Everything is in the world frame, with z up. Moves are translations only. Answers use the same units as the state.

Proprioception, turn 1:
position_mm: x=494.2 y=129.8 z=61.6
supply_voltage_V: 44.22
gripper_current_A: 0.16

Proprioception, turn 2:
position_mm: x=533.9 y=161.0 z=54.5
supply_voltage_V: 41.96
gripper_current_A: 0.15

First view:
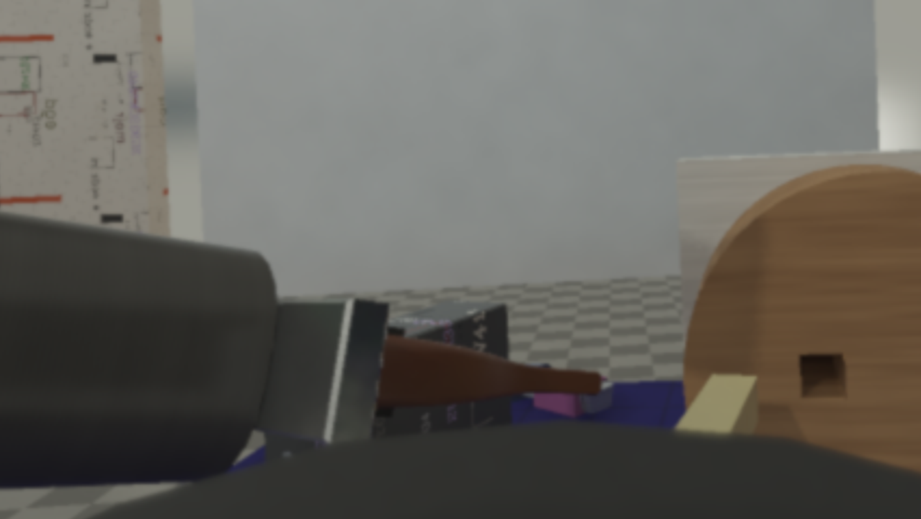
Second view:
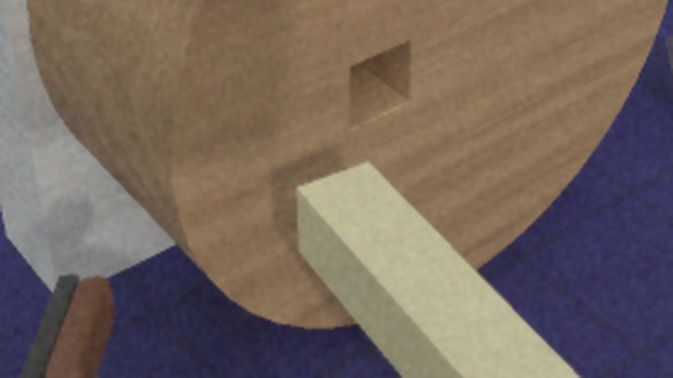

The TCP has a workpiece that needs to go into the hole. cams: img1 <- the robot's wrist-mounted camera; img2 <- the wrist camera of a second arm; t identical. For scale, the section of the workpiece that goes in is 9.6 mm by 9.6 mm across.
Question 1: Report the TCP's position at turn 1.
x=494.2 y=129.8 z=61.6
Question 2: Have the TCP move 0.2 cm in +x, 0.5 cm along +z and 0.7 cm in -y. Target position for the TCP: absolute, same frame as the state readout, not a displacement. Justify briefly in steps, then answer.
Now at x=533.9 y=161.0 z=54.5
Move by x=2.0 y=-7.0 z=5.0
x: 533.9 + 2.0 = 535.9
y: 161.0 - 7.0 = 154.0
z: 54.5 + 5.0 = 59.5
So: x=535.9 y=154.0 z=59.5
